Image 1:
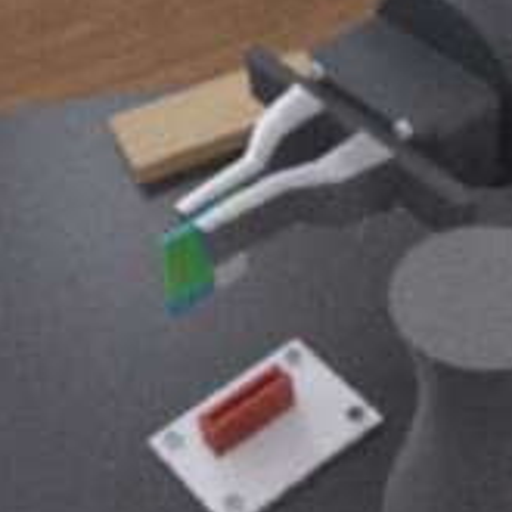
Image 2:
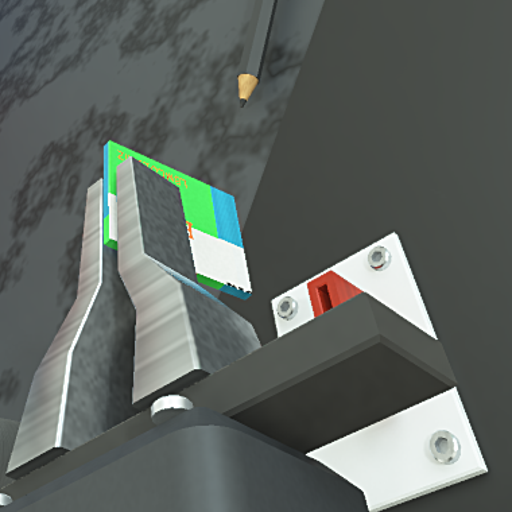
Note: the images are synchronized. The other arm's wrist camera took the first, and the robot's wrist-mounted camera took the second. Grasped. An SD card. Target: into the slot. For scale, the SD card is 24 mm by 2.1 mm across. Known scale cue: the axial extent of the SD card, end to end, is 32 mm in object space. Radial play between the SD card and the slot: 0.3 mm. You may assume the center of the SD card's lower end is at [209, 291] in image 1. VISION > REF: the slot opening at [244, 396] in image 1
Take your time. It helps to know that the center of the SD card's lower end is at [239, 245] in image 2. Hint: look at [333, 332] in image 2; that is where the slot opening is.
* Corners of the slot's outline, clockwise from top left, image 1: [207, 417], [274, 370], [280, 375], [212, 422]
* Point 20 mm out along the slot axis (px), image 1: [234, 352]
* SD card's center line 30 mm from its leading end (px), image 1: [204, 221]
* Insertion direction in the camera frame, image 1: [-0.02, 0.57, 0.82]
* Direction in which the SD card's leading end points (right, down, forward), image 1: [-0.14, 0.47, 0.87]
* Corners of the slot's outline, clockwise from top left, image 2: [316, 287], [325, 283], [351, 382], [341, 387]
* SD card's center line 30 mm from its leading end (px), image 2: [115, 192]
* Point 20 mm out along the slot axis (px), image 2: [277, 297]
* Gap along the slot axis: 39.7 mm
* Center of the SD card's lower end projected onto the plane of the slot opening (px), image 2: [355, 319]
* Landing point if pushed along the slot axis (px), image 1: [230, 383]
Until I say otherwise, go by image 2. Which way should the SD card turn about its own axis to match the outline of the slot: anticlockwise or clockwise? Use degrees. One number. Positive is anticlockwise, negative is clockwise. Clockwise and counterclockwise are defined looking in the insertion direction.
-0.8
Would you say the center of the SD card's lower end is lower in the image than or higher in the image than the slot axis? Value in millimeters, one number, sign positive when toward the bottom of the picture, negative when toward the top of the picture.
-5.0
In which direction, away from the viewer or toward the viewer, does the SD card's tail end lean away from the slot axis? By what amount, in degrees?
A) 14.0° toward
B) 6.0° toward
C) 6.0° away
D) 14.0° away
C
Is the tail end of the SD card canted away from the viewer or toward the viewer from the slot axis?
Away
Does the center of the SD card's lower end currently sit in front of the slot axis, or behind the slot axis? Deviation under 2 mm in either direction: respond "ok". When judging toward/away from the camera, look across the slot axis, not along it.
In front
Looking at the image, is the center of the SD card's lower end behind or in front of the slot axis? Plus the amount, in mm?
In front, 3.8 mm
